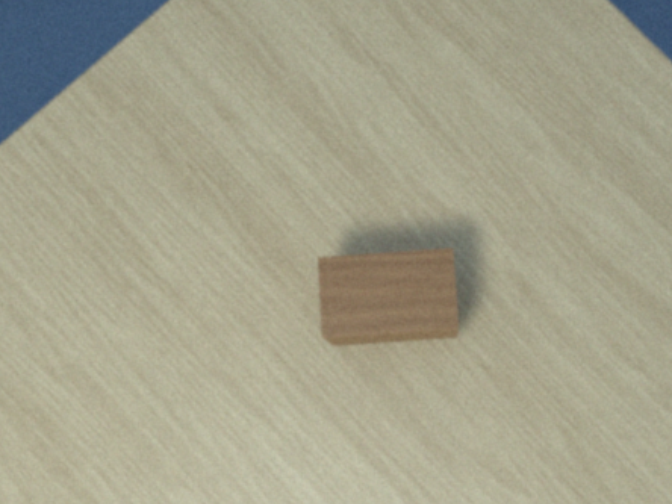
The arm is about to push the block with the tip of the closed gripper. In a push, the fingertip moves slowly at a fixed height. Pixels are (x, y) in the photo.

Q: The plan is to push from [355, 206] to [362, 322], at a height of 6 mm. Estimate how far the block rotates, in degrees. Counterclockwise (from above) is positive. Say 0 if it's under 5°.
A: 51
